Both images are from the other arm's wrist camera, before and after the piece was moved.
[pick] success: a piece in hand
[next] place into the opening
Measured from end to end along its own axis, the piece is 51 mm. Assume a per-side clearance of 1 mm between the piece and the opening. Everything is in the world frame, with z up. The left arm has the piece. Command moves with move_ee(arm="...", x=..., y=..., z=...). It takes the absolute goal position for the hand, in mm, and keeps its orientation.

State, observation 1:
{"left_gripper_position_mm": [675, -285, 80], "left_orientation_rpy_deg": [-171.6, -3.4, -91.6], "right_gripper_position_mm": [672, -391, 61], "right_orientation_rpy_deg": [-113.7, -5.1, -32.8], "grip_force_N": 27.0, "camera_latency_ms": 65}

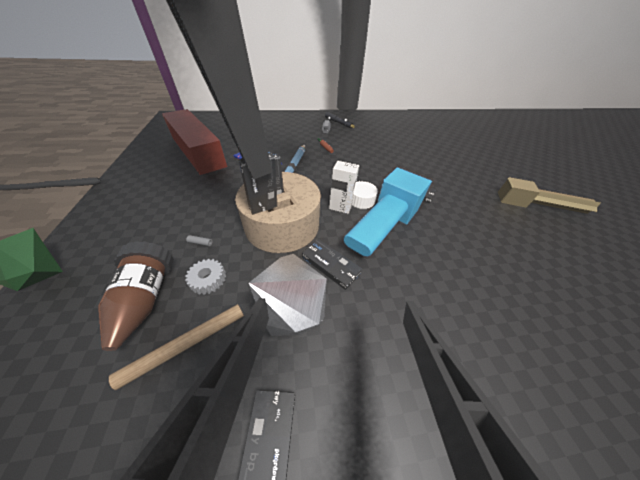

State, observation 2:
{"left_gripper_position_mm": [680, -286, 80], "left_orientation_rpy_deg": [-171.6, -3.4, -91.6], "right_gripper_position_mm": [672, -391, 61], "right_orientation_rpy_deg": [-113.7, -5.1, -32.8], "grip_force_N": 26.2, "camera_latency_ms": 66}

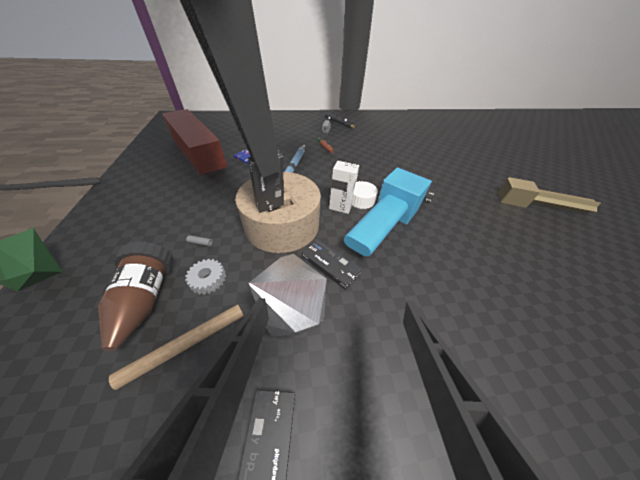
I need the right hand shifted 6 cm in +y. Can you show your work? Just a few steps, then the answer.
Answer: Now at [672, -391, 61]
Move by [0, 60, 0]
x: 672 + 0 = 672
y: -391 + 60 = -331
z: 61 + 0 = 61
Answer: move_ee(arm="right", x=672, y=-331, z=61)
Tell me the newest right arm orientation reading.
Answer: [-113.7, -5.1, -32.8]
